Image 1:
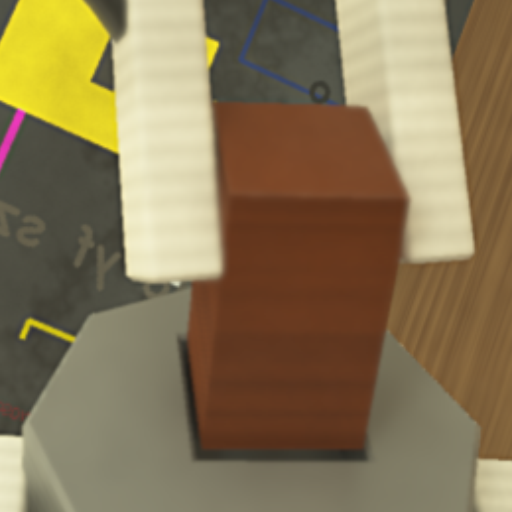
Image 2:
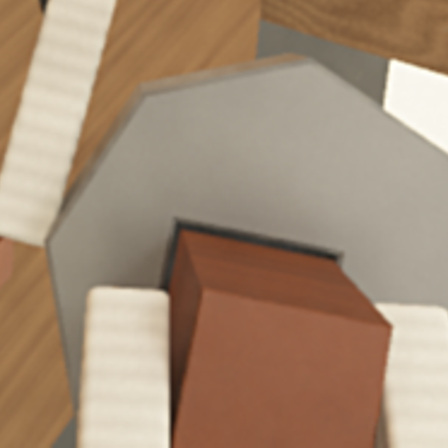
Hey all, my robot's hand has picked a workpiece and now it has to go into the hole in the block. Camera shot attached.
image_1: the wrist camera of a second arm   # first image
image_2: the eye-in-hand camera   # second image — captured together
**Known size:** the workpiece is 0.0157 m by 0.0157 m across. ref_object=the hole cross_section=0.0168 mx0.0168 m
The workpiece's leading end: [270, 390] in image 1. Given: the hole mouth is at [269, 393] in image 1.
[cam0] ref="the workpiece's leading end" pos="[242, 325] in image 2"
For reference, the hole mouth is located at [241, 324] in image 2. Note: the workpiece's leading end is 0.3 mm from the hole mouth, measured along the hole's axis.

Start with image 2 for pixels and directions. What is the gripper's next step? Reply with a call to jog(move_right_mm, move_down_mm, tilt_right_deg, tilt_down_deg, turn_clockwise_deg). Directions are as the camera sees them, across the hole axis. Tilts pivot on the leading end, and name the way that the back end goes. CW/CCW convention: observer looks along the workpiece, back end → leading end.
jog(0.0, 0.0, 0, 0, 0)

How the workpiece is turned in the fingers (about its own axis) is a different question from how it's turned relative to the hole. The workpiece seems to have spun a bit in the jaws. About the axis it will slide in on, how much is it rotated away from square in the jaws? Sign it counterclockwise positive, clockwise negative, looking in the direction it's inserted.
-8°

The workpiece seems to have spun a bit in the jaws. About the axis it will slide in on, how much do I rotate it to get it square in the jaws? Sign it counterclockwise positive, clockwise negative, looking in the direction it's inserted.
8°
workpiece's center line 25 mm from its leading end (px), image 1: [298, 185]
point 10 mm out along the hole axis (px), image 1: [280, 316]
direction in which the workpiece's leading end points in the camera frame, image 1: [-0.06, 0.91, 0.42]
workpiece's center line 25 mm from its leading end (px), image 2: [272, 394]
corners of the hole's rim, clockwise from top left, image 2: [176, 221], [339, 255], [308, 429], [141, 395]
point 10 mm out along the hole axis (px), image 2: [252, 349]
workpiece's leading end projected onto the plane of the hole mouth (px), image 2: [241, 324]
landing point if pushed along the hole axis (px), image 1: [269, 393]
